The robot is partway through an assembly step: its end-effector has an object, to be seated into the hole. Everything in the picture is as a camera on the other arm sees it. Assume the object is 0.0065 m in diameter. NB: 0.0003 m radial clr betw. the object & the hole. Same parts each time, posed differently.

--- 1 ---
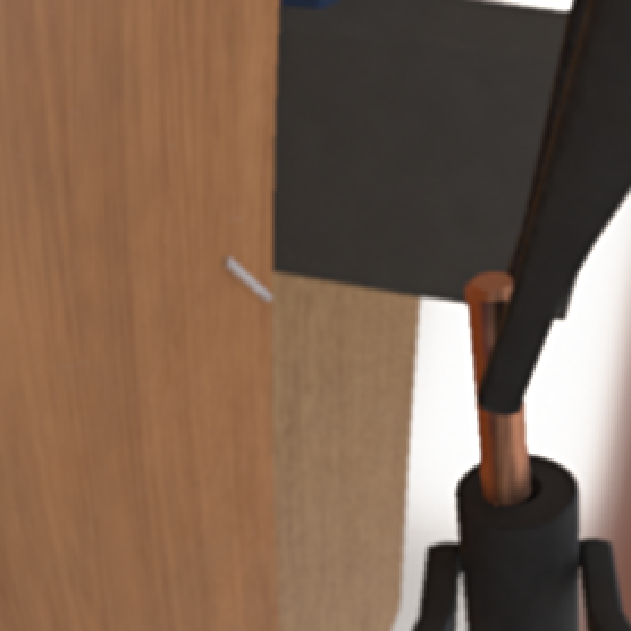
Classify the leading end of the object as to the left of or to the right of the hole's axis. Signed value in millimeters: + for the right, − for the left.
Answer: -1
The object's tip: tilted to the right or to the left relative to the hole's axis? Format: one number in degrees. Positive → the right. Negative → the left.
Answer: 1
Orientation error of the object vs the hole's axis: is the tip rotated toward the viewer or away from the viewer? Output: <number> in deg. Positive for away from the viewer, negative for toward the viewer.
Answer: 0
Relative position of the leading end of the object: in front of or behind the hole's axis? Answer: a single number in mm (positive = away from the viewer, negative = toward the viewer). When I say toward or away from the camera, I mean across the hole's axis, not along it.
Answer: -2
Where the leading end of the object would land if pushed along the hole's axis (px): (506, 496)

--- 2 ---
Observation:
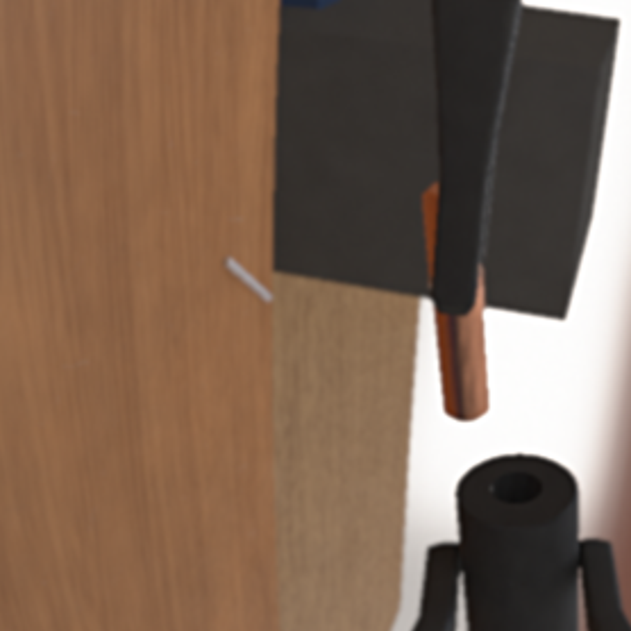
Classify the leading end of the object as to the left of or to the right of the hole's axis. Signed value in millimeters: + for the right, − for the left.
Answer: -6
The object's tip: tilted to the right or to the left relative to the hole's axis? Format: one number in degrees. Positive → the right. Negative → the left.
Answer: 1
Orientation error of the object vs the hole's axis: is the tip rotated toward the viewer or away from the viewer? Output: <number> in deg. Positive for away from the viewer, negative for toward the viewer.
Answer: 0
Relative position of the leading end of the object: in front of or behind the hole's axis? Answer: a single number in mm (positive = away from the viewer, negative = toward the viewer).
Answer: 4
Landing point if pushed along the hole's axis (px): (471, 470)

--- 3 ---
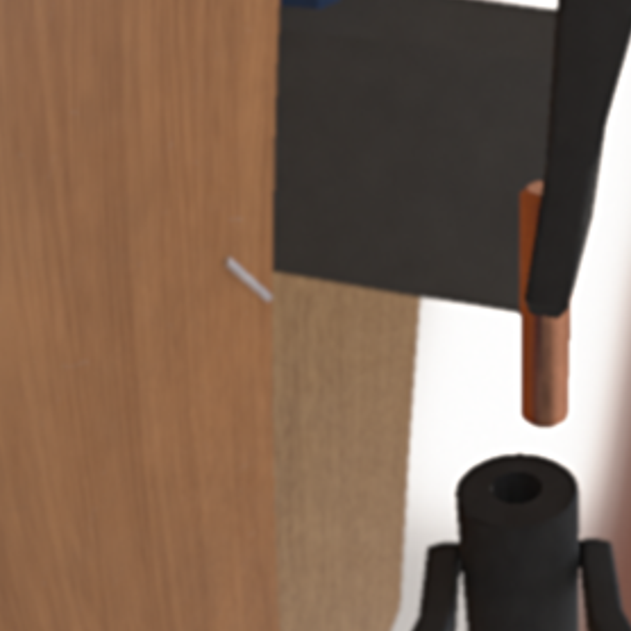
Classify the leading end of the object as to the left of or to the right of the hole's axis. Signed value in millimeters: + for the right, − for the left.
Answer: 4
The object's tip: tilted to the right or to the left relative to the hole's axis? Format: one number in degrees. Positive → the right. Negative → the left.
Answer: -2
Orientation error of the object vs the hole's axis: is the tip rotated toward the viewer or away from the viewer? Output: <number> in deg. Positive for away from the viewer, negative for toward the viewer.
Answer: -1
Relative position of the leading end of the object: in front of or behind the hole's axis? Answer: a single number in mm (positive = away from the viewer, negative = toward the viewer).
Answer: 2
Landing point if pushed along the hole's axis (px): (545, 478)

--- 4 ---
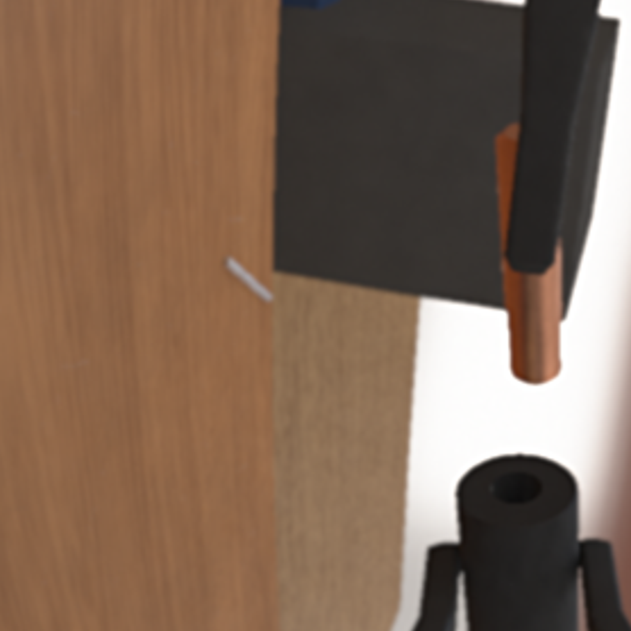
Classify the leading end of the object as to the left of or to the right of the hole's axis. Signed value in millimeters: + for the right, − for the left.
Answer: 3
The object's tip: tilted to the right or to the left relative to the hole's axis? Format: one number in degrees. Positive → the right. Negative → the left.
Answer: 0
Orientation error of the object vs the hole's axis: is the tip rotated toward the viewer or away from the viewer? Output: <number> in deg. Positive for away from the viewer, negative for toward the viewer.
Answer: 6
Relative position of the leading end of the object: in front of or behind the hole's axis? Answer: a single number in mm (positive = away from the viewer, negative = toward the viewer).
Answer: -3
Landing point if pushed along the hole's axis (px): (539, 502)

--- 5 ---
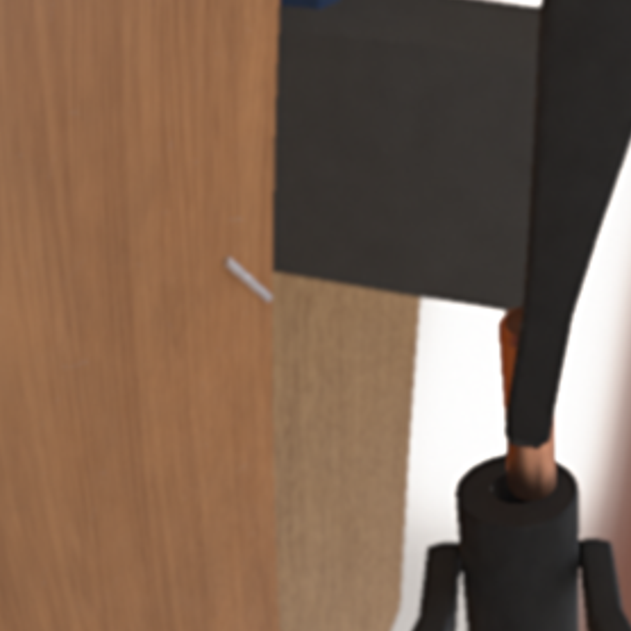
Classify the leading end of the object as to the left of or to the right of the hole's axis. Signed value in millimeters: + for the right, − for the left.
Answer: 2
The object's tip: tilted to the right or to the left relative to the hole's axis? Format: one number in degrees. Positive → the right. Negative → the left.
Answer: 0
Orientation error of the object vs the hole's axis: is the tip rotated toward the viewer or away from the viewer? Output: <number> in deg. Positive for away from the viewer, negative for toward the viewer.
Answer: 18
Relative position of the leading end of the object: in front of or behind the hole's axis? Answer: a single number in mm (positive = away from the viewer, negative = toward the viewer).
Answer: 0
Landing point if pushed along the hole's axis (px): (532, 489)

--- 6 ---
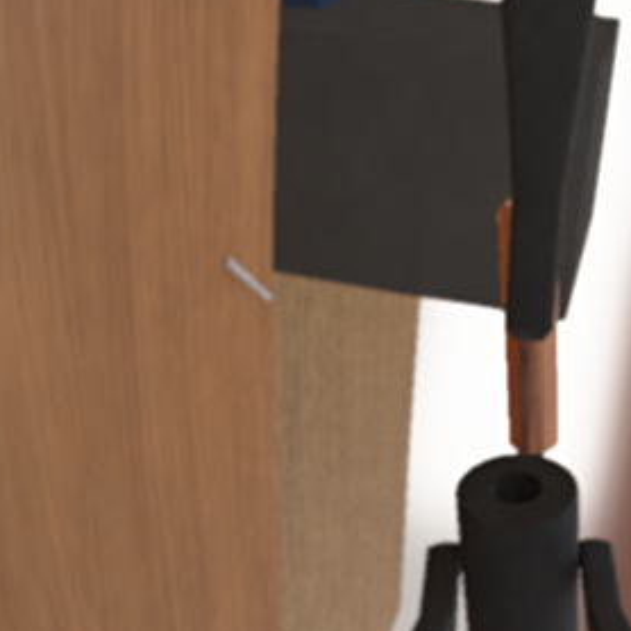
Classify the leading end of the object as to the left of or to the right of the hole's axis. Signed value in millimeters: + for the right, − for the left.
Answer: 2
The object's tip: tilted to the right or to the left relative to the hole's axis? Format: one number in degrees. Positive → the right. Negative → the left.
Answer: 0
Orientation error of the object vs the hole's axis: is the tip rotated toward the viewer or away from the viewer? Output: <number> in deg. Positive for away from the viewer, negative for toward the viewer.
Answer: -2
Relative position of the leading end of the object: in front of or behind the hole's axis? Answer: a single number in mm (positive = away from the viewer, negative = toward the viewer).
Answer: -5
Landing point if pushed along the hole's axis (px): (535, 511)

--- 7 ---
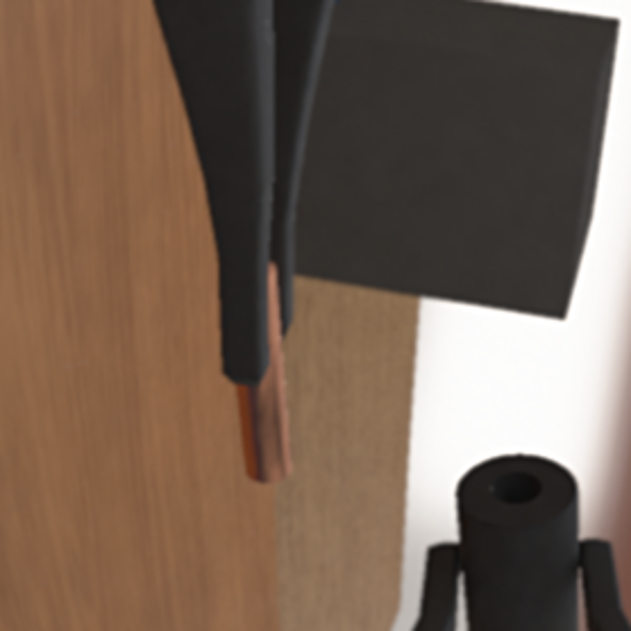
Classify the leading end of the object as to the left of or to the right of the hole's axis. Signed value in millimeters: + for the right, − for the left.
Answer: -34
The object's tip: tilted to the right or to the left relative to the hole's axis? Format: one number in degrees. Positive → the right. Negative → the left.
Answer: -5
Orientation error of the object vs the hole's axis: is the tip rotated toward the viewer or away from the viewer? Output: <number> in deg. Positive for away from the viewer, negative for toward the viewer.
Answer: -1
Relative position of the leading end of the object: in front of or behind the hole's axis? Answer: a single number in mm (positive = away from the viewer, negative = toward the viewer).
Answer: 7
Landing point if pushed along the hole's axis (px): (271, 486)

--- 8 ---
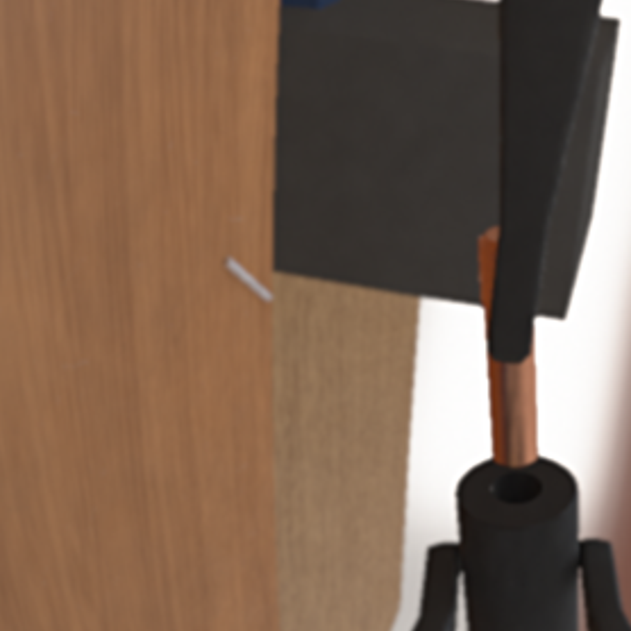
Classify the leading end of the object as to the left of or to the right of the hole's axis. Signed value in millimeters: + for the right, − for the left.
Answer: 0
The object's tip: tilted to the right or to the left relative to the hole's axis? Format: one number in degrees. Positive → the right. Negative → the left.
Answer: 0
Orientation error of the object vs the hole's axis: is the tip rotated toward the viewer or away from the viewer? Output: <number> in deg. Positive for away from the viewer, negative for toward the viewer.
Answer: 0
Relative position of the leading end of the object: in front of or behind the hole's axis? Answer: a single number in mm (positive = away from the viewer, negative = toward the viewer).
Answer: 0
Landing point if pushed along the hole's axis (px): (516, 487)
